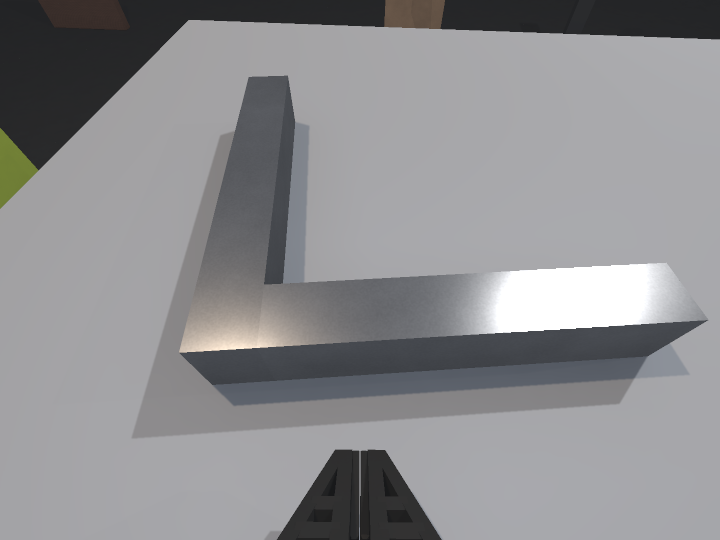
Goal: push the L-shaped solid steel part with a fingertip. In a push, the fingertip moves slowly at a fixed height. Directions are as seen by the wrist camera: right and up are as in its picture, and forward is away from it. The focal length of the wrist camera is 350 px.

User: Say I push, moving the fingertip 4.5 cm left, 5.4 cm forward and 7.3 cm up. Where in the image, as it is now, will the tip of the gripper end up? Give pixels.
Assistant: [249, 220]

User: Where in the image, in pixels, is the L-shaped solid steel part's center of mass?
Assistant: [339, 243]

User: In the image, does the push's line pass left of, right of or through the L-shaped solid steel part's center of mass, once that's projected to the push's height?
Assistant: Left of it

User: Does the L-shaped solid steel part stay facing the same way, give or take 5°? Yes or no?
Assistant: No

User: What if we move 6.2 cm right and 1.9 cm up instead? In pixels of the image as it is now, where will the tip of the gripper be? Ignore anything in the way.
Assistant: [606, 404]
